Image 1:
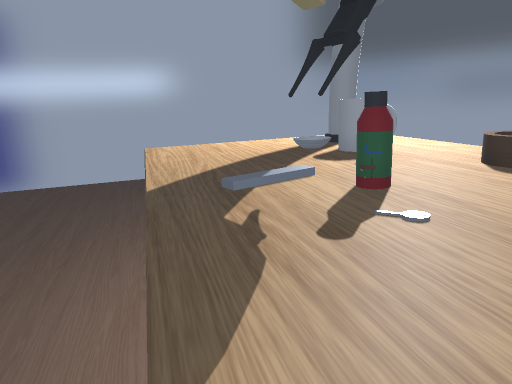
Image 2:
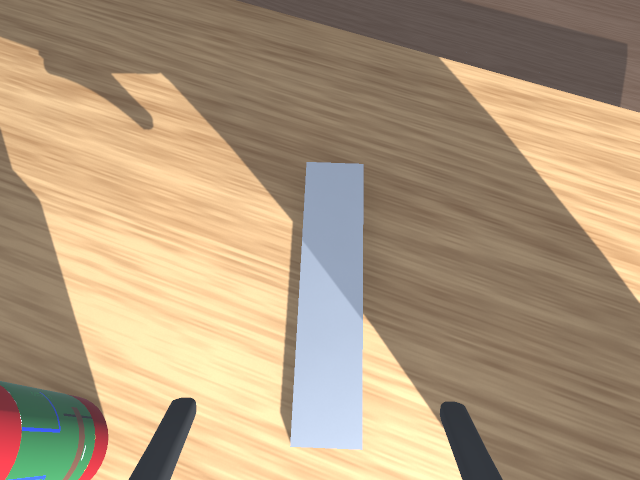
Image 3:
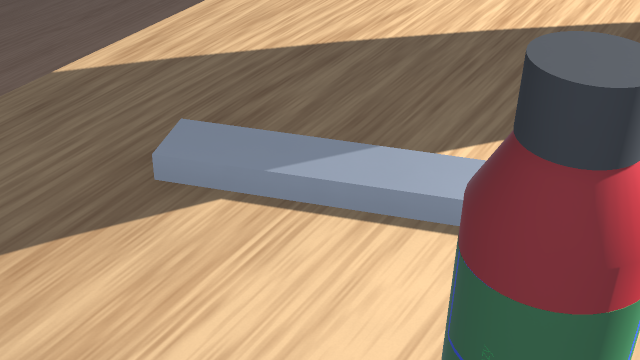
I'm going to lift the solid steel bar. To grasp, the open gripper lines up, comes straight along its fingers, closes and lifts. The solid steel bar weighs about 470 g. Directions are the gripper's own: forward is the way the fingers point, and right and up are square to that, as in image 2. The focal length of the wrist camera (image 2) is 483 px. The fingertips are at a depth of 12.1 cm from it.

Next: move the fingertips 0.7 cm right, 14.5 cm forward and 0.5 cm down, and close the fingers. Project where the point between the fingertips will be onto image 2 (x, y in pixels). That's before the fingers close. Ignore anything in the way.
(333, 247)

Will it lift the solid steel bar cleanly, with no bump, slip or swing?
Yes

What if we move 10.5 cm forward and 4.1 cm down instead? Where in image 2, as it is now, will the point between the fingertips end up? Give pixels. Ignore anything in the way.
(319, 344)

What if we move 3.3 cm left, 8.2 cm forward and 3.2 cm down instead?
(243, 352)
